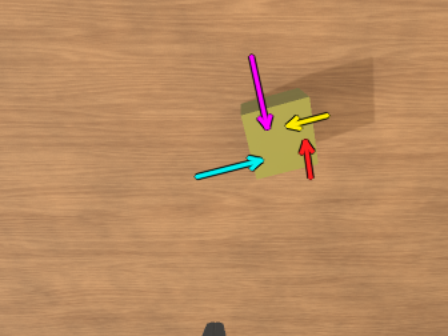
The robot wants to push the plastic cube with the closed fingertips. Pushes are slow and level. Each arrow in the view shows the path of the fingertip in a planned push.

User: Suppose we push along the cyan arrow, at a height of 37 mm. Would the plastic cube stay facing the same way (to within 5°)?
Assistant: No
